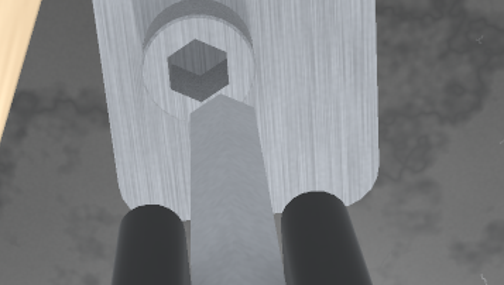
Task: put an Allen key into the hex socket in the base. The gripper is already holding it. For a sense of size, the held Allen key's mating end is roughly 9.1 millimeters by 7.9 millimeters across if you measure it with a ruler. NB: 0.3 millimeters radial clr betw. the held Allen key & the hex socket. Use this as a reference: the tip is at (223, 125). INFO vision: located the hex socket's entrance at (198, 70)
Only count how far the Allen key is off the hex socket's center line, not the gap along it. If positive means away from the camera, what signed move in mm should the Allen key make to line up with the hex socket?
-0.9 mm

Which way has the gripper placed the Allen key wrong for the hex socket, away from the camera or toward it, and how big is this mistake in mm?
Away from the camera, 0.9 mm.

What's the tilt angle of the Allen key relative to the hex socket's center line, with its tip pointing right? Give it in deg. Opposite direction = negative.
0

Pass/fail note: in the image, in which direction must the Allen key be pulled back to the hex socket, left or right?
Left

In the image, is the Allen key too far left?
No
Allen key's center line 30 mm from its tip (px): (235, 252)
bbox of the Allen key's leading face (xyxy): [195, 98, 251, 152]
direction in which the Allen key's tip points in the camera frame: [0.05, -0.37, 0.93]
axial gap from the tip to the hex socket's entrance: 17.8 mm
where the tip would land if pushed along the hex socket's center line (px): (218, 75)
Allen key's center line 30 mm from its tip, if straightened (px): (235, 253)
